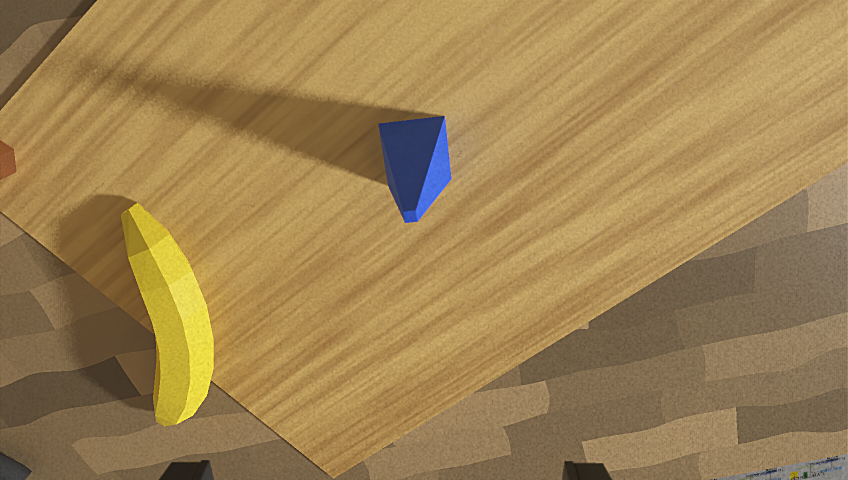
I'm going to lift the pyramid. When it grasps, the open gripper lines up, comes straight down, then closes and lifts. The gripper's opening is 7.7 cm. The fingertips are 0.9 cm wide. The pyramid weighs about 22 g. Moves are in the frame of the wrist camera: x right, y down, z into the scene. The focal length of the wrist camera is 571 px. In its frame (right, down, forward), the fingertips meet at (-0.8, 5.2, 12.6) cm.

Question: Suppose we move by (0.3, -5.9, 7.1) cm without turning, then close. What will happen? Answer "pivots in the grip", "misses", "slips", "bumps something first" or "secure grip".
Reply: secure grip

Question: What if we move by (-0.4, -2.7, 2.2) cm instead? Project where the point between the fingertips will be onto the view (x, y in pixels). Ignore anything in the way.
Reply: (377, 336)

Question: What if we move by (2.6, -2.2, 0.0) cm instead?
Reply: (504, 375)
